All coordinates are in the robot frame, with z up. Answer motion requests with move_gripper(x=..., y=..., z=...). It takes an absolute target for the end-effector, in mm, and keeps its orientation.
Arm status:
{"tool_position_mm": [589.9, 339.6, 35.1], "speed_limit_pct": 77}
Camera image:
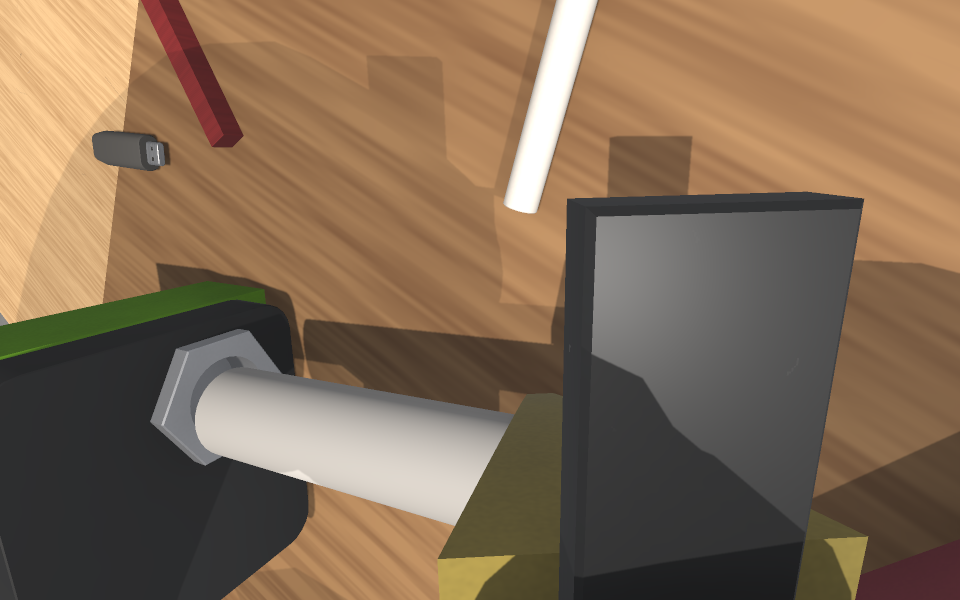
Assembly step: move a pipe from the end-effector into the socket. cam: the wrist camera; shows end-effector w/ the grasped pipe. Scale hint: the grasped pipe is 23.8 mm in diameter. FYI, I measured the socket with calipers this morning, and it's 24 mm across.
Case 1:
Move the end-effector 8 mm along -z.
move_gripper(x=589.9, y=339.6, z=27.1)
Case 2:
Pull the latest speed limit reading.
77%
